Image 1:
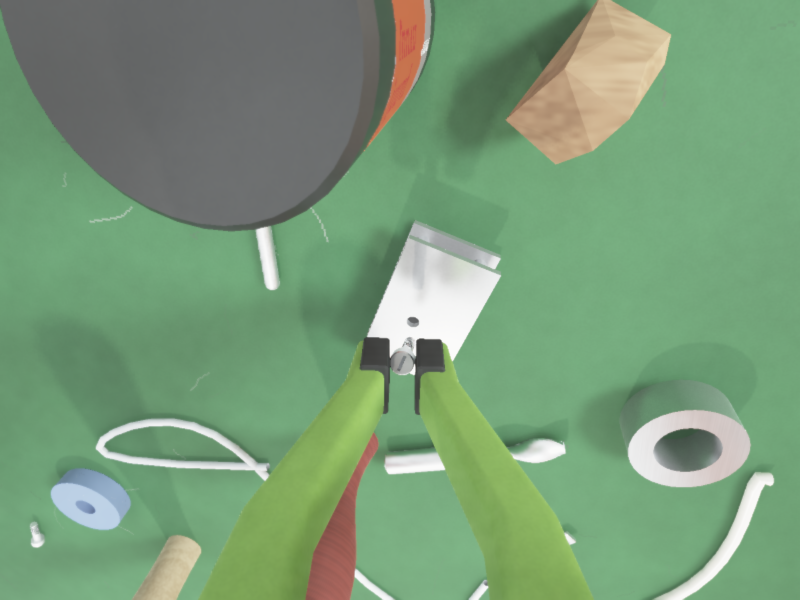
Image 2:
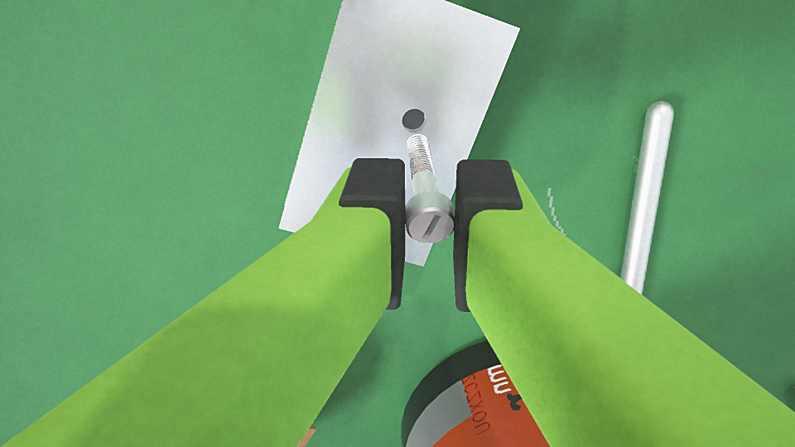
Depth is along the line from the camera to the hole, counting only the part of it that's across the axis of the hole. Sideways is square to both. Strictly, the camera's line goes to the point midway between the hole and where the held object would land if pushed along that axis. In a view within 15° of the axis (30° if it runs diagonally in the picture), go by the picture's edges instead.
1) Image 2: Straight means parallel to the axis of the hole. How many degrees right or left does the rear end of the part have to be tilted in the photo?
8.1° right.

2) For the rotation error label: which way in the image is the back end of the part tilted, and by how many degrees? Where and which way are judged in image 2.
Left, 8.1°

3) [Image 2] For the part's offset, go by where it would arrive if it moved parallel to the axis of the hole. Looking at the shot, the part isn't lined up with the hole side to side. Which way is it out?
Left

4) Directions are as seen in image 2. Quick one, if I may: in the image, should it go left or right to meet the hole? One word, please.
right

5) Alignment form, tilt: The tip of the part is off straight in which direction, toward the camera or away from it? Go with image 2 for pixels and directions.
The tip is off straight by 17.9° toward the camera.

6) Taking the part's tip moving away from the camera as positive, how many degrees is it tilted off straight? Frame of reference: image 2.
-17.9°

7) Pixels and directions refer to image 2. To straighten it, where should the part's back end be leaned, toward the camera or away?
It should be leaned toward the camera.
